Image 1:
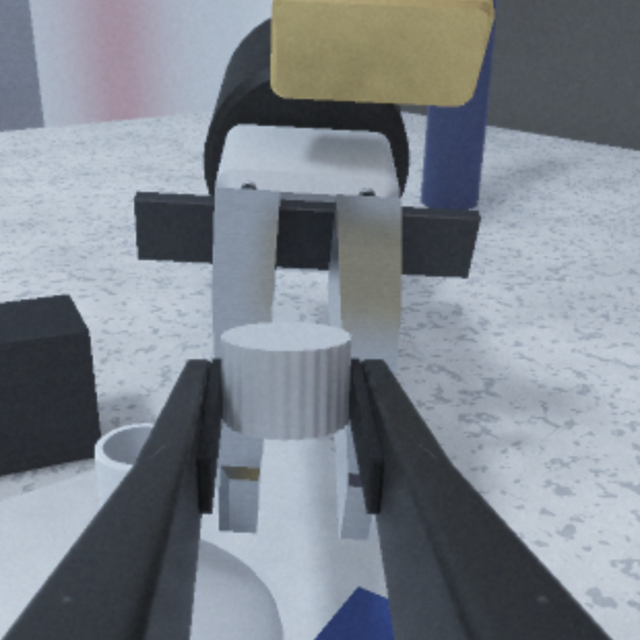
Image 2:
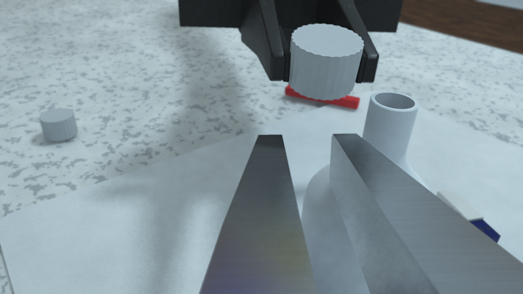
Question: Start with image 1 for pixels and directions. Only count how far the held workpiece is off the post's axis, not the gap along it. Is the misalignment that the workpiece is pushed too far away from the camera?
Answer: No
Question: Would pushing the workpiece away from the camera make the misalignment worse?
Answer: No
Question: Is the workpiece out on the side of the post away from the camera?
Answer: No
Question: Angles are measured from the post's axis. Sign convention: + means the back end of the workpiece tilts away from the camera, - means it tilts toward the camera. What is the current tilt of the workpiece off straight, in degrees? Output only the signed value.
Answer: +10
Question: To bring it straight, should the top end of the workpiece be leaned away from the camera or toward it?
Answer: Lean it 10 degrees toward the camera.
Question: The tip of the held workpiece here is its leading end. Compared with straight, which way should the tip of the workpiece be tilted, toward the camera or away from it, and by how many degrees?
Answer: Away from the camera, 10°
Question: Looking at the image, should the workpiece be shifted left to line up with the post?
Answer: Yes
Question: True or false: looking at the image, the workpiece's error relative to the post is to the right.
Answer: True
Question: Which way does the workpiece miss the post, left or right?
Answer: right
